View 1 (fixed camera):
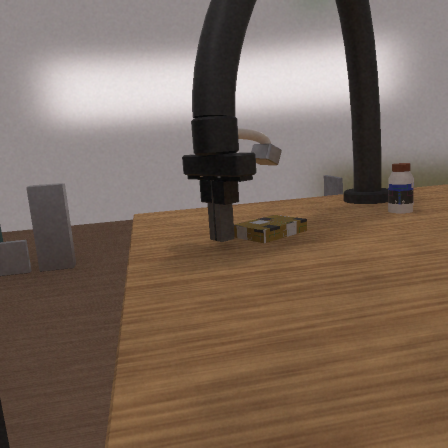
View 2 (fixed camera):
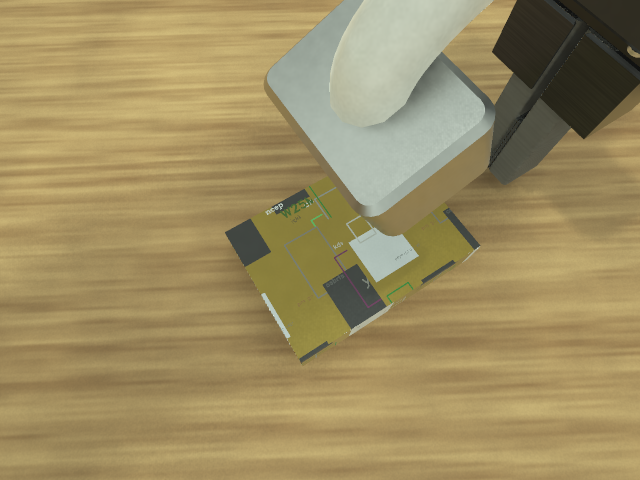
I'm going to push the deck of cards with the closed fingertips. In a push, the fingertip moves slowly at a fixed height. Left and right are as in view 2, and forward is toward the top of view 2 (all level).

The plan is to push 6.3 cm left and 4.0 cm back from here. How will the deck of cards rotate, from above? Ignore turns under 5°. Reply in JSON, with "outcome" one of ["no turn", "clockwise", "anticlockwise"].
{"outcome": "no turn"}
